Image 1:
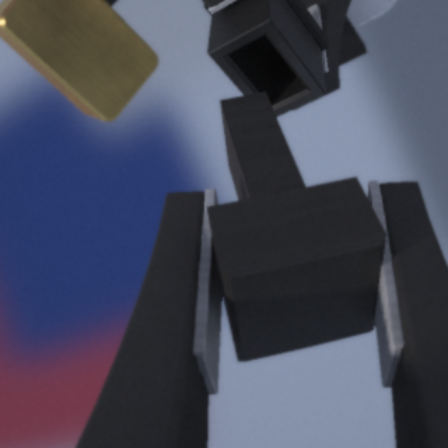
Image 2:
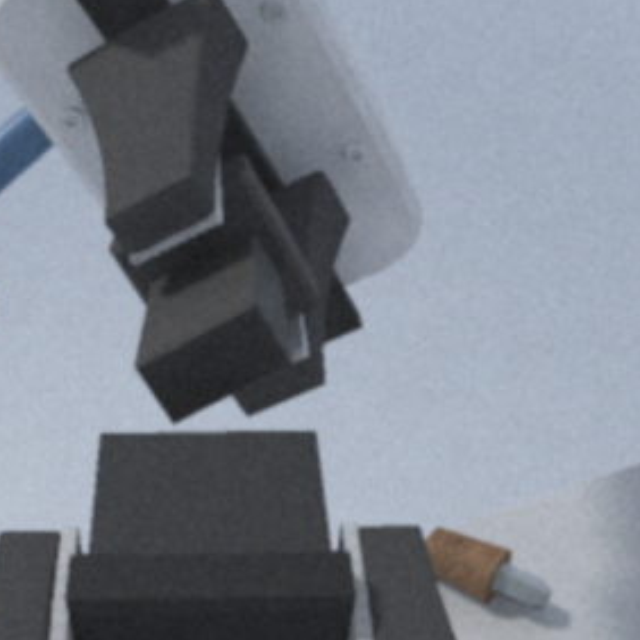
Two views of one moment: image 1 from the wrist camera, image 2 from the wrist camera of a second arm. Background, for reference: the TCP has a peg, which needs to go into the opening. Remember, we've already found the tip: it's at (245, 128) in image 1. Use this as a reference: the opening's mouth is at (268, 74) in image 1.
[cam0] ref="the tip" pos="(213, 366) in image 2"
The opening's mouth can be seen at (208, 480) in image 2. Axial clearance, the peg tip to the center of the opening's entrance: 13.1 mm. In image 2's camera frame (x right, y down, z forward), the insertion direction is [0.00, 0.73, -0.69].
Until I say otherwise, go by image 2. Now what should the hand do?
Tilt the peg's tail end 14° to the near side, pivoting on its tip. Roll it 30° counterclockwise, as seen from its tail end. Shift the peg 0.7 mm left and 6.0 mm to the far side. Then guide it straight in.
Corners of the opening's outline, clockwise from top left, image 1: (228, 57), (265, 37), (306, 91), (271, 108)
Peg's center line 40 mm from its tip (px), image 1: (297, 276)
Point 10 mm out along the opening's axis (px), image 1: (268, 104)
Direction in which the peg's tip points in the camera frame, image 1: [-0.21, -0.62, 0.76]
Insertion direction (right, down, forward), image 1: [0.01, -0.72, 0.70]
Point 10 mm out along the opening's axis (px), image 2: (208, 422)
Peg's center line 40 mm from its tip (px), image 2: (216, 261)
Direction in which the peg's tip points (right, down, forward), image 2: [-0.03, 0.54, -0.84]
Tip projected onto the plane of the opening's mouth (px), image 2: (214, 441)
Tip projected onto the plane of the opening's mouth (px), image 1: (247, 88)

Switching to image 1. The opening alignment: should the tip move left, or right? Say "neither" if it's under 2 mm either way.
Right
